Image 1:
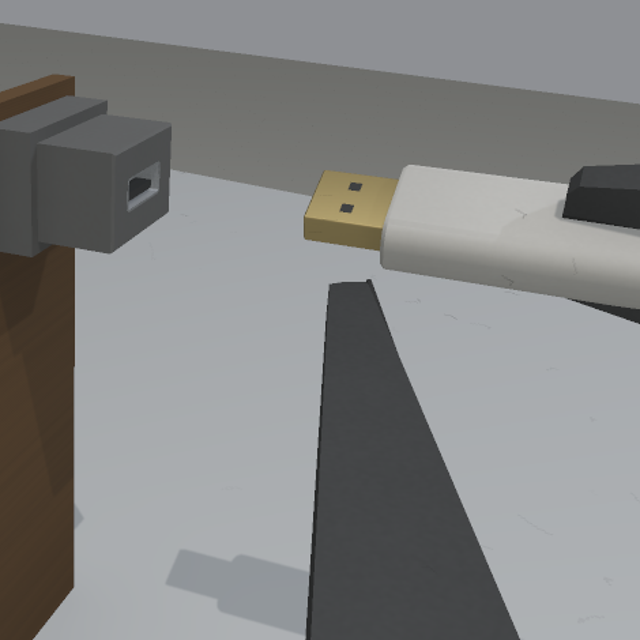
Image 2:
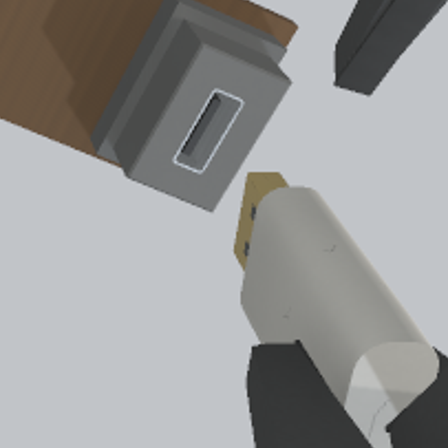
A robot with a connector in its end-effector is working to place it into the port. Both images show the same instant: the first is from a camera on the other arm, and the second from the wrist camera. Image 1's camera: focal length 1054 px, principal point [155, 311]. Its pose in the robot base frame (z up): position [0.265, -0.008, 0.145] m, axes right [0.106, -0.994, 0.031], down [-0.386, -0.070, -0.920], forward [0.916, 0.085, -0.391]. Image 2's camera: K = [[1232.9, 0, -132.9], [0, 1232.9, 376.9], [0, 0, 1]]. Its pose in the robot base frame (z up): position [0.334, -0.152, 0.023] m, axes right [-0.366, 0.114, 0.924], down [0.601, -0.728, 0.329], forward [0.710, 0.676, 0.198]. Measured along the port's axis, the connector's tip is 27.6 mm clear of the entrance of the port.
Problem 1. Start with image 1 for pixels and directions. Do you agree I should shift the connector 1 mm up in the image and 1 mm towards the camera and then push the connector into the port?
No. That move goes the wrong way. Turn the connector 22° clockwise, as seen from its back end. Shift the connector 1 mm down in the image and 1 mm towards the camera. Then slide it straight in.
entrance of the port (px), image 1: [144, 186]
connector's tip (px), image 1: [313, 204]
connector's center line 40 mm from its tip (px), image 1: [594, 243]
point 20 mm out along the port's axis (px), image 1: [263, 203]
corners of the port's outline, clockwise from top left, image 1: [128, 181], [159, 162], [158, 190], [128, 210]
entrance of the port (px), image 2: [208, 131]
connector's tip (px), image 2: [256, 212]
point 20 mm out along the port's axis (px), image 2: [240, 182]
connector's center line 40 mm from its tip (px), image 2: [351, 367]
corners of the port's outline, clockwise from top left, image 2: [215, 90], [242, 102], [201, 171], [174, 160]
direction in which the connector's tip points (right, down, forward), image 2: [0.01, -0.53, 0.85]
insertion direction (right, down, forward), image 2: [0.01, -0.53, 0.85]
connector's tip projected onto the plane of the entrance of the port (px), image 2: [209, 139]
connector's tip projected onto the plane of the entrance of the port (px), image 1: [146, 179]
